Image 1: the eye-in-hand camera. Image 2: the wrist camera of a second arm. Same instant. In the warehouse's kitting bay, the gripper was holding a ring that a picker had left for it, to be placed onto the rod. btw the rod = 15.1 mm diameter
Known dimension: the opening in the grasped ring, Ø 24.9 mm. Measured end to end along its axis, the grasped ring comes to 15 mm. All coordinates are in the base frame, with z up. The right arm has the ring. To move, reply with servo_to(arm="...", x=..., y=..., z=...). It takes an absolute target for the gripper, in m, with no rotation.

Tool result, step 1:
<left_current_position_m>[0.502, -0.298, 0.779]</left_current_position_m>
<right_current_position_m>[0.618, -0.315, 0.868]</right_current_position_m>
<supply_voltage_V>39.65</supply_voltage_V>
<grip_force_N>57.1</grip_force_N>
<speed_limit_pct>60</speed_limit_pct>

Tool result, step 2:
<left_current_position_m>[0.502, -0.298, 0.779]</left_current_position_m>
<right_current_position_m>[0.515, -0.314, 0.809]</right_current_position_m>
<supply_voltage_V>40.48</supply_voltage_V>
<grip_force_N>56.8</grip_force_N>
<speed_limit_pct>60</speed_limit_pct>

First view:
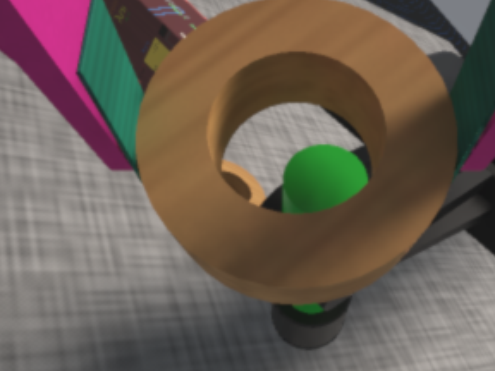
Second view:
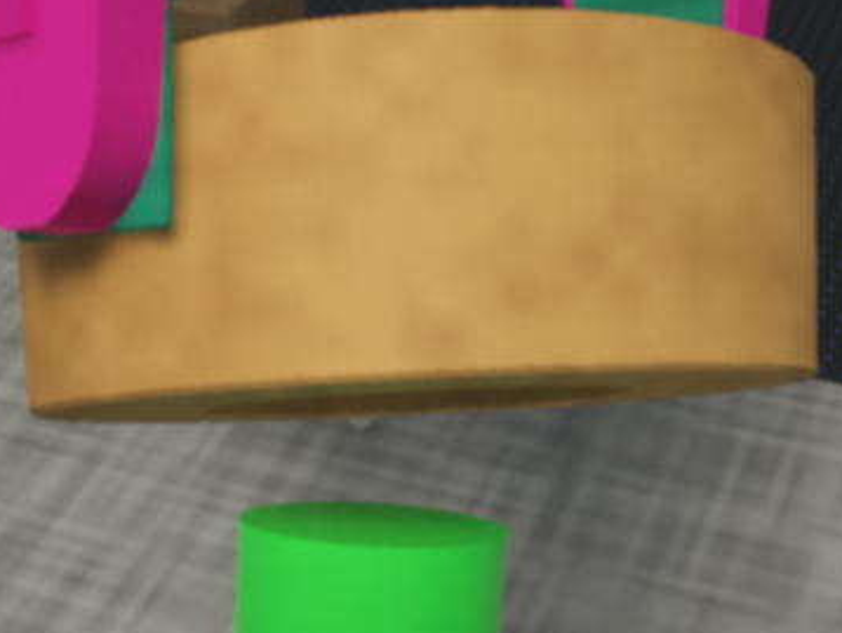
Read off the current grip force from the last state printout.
56.8 N
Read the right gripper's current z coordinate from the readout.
0.809
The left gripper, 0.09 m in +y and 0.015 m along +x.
servo_to(arm="left", x=0.517, y=-0.208, z=0.779)
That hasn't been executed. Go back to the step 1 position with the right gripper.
servo_to(arm="right", x=0.618, y=-0.315, z=0.868)
